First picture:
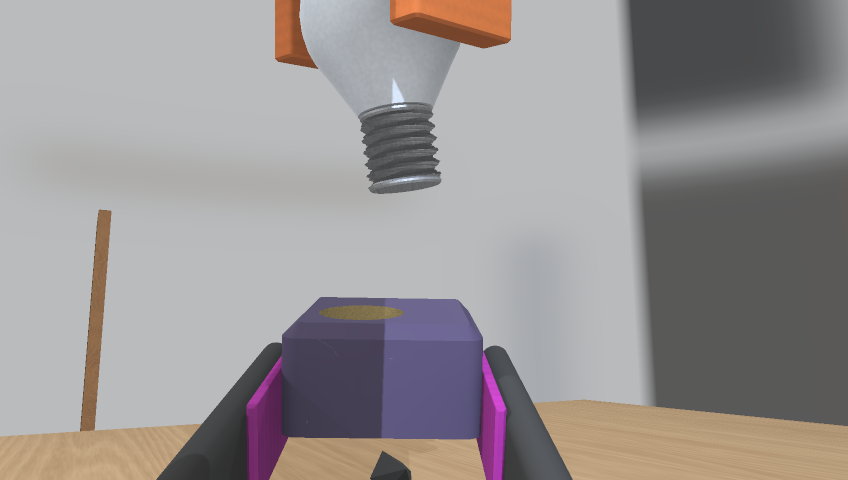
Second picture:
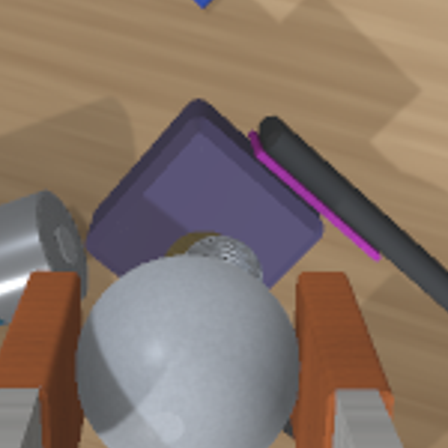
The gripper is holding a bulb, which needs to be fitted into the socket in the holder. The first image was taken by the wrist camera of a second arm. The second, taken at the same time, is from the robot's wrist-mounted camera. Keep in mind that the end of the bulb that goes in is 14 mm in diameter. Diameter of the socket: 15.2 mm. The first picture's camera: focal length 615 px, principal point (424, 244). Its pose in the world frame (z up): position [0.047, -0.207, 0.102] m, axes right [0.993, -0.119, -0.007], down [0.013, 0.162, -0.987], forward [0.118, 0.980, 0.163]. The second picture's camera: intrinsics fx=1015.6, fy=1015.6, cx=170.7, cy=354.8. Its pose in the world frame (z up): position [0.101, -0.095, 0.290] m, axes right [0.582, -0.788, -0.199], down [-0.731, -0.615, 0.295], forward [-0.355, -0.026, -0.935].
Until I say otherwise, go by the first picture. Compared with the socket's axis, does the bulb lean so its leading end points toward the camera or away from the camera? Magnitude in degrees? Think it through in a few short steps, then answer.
If it were straight, the bulb would be seen about 92° from end-on
It's seen about 97° from end-on
Its rear end leans 97 - 92 = 5° away from the camera, so its leading end points toward the camera
Answer: 5 deg toward

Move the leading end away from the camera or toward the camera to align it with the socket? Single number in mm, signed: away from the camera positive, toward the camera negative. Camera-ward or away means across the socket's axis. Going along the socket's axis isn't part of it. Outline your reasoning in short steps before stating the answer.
The first picture: leading end at (405, 187), socket at (361, 312)
The second picture: leading end at (221, 273), socket at (203, 270)
Let g be the gap along the axis, d the offset away from the first picture's camera, and s the offset to the right in the first picture
s ≈ 7.6 mm
In the first picture it looks 22.8 mm out along the axis: 0.99 g + 0.17 d - 0.01 s = 22.8
In the second picture it looks 2.9 mm across the axis (right is positive): -0.75 d + 0.66 s = 2.9
Solving: g = 22.6 mm, d = 2.8 mm
Answer: -2.8

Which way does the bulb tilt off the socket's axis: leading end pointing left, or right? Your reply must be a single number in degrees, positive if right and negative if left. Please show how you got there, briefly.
Leading end at (405, 187)
30 mm back along its center line: (384, 27)
If it were straight, that would be at (408, 21)
The difference has a component of 24.4 px left
At about 5.47 px/mm, that's 24.4 / 5.47 = 4.5 mm
Its rear end leans asin(4.5 / 30) = 9° that way, so its leading end points right
Answer: 9

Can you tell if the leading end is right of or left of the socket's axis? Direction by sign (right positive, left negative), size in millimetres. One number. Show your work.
Leading end at (405, 187), socket at (361, 312)
Gap along the axis ≈ 22.7 mm
Pushed straight in, it lands at (403, 309)
Its miss has a component of 41.8 px right
Scale that way ≈ 5.46 px/mm
Offset = 41.8 / 5.46 = 7.7 mm
Answer: 7.7
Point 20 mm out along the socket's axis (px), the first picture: (363, 201)
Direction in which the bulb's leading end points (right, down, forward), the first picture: [0.14, 0.99, -0.03]
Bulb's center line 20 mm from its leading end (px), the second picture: (201, 329)
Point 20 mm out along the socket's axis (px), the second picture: (204, 311)
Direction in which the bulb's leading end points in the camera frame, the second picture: [0.18, -0.47, 0.86]
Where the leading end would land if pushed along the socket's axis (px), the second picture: (217, 229)
